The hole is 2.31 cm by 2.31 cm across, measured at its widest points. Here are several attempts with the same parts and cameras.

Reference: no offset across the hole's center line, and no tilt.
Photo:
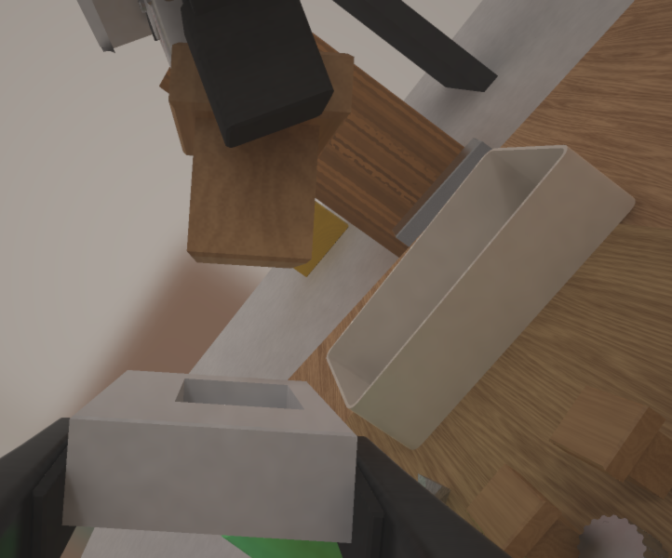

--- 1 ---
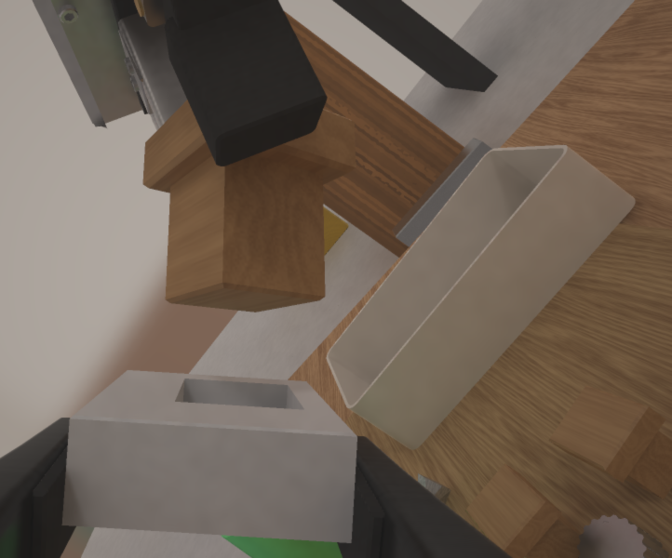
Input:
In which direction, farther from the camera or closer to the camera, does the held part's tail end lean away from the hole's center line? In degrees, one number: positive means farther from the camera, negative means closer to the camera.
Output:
10
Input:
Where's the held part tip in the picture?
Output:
(242, 302)
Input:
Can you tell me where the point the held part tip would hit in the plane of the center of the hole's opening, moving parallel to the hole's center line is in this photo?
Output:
(236, 396)

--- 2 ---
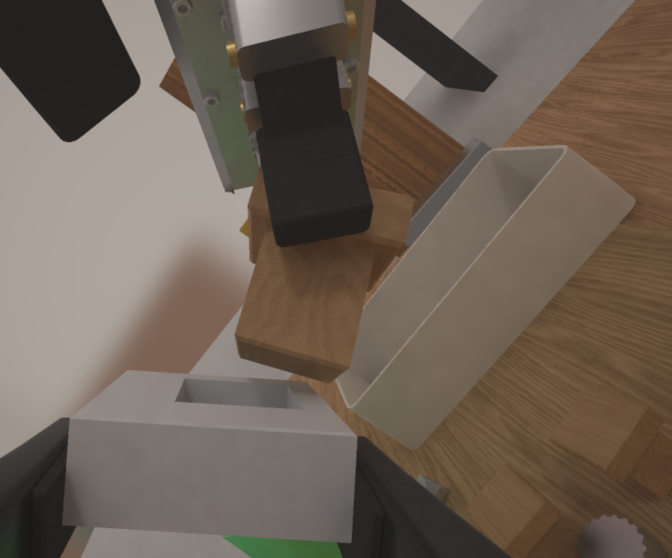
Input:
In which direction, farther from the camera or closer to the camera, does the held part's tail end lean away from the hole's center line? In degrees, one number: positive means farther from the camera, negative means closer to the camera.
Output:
17
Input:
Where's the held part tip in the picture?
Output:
(286, 363)
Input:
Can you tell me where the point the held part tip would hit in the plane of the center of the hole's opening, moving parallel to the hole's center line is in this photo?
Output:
(285, 390)

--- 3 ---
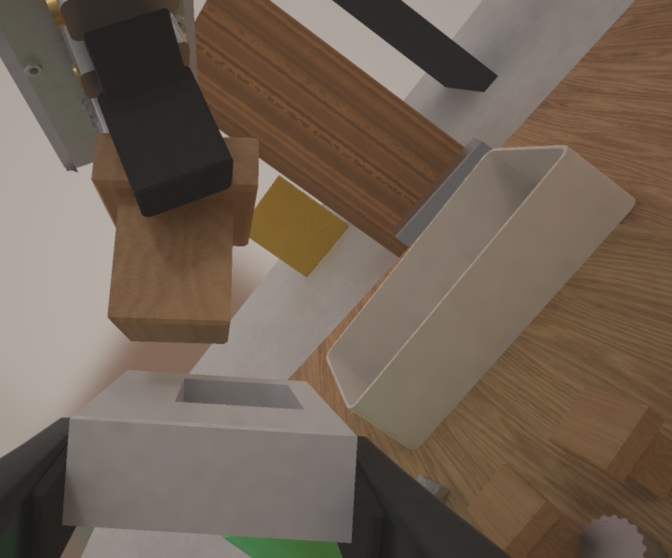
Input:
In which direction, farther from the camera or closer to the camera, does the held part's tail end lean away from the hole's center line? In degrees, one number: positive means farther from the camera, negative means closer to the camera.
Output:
15
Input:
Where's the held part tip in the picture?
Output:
(173, 334)
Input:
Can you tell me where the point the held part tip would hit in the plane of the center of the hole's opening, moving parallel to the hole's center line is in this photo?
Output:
(170, 387)

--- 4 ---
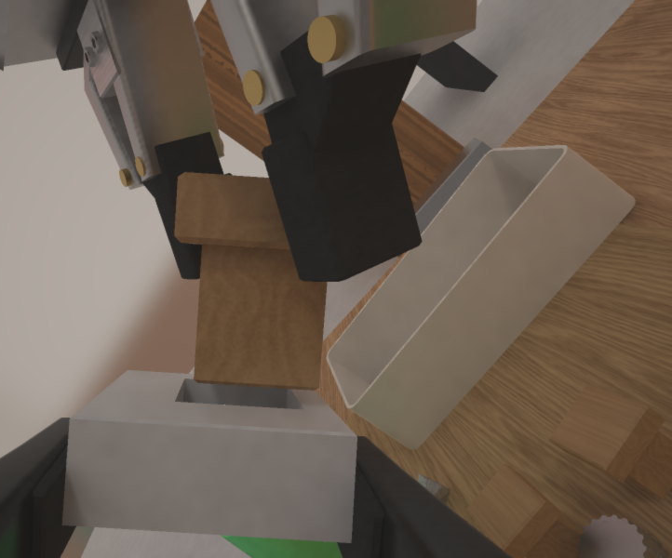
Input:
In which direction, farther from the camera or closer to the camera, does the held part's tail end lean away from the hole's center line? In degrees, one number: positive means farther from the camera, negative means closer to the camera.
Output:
-5
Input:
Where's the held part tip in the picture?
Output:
(252, 372)
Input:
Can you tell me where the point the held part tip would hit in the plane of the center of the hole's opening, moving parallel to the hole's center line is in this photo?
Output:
(251, 392)

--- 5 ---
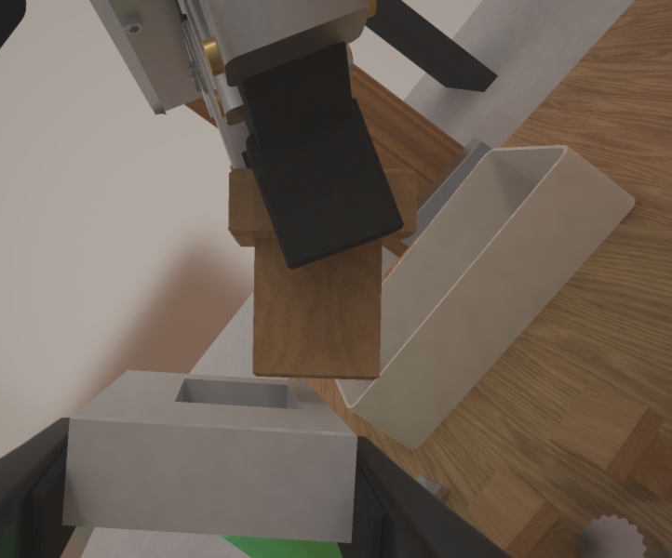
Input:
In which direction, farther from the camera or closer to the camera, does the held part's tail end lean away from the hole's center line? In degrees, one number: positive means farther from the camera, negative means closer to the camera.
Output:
-2
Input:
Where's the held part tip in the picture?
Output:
(309, 367)
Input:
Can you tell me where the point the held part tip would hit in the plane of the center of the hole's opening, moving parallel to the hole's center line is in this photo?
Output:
(307, 397)

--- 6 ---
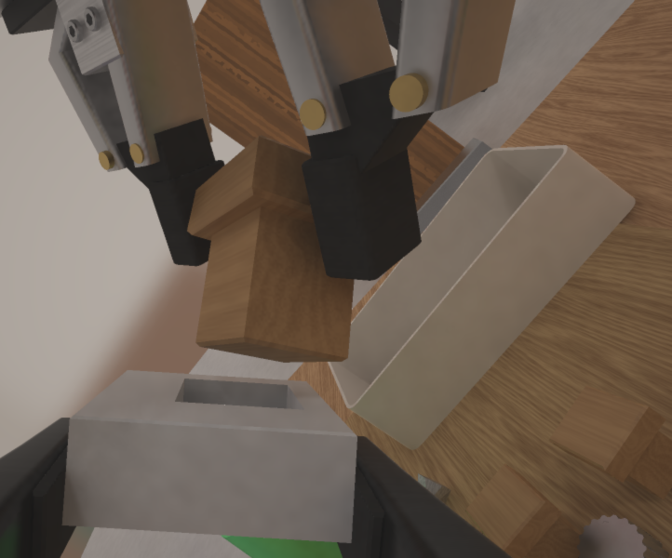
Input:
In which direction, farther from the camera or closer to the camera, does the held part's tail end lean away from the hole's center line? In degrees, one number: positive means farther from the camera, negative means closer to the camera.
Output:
13
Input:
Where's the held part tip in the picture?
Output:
(266, 353)
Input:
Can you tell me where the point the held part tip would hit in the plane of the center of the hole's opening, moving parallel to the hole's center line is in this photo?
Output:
(264, 394)

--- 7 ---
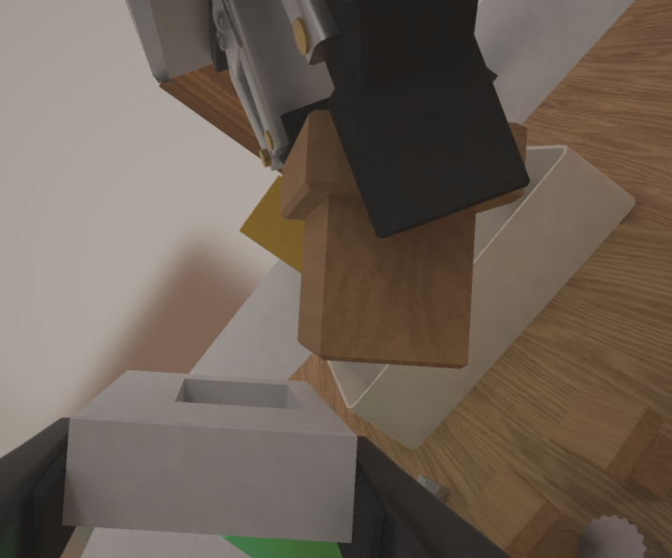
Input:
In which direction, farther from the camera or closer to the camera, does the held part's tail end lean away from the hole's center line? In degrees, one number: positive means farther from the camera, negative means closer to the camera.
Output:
0
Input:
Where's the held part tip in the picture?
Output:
(371, 355)
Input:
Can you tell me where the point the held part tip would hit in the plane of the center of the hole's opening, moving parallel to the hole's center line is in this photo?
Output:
(367, 416)
